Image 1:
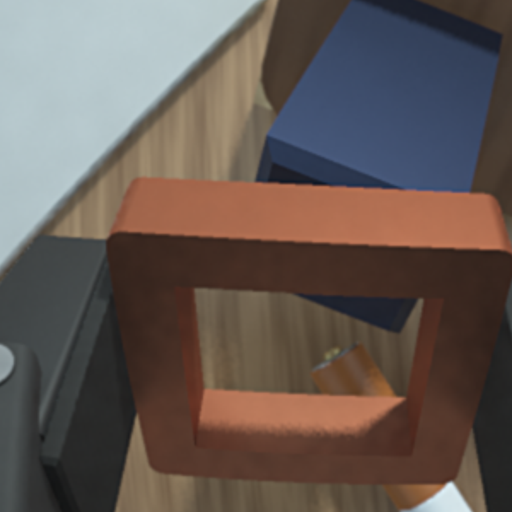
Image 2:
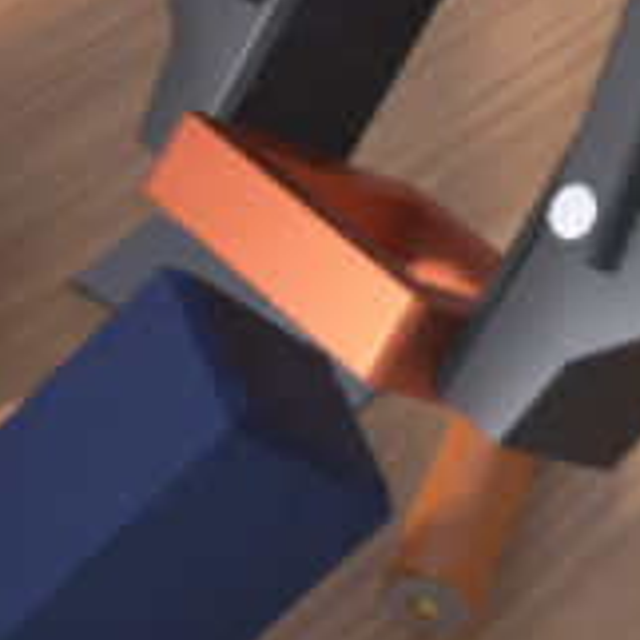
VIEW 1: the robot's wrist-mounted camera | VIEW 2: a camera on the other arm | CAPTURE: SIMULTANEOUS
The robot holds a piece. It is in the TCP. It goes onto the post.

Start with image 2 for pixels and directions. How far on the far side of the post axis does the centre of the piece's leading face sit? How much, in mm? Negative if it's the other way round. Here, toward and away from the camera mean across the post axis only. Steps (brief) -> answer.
Image 2: leading end at [372, 317], post at [291, 379]
Image 1: leading end at [307, 322], post at [334, 253]
Let g be the gap along the axis, d the offset away from image 2's camera, and s the offset downward in image 2
s ≈ 0.9 mm
In image 2 it looks 9.4 mm out along the axis: 0.95 g + 0.32 d = 9.4
In image 1 it looks 0.1 mm across the axis (right is positive): 0.74 d - 0.67 s = 0.1
Solving: g = 9.6 mm, d = 1.0 mm
=> 1.0
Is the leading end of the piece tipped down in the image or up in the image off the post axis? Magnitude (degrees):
down, 16°
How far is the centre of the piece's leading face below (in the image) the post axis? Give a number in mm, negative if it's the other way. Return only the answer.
0.9
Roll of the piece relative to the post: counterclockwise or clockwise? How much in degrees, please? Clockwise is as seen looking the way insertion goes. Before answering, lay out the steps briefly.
Across its leading end, its midline runs from [261, 224] to [491, 418]
Matched to the post, that would run from [289, 234] to [463, 409]
So it's rolled about 12° counterclockwise
=> counterclockwise, 12°
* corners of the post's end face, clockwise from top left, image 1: [272, 161], [441, 228], [388, 331], [243, 274]
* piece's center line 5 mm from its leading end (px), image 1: [306, 356]
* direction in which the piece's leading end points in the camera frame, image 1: [-0.05, -0.54, 0.84]
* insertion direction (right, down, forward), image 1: [0.23, -0.60, 0.77]
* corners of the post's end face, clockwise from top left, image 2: [193, 272], [327, 354], [389, 486], [252, 408]
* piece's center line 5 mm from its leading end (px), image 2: [398, 272]
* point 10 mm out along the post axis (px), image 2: [366, 310]
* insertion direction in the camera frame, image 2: [-0.72, 0.64, 0.28]
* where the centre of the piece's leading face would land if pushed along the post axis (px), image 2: [300, 384]
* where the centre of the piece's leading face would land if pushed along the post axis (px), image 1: [332, 261]
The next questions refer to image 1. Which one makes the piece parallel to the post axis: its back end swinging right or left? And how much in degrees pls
left, 13°
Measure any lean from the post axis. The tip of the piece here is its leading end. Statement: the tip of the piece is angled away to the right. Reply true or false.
false
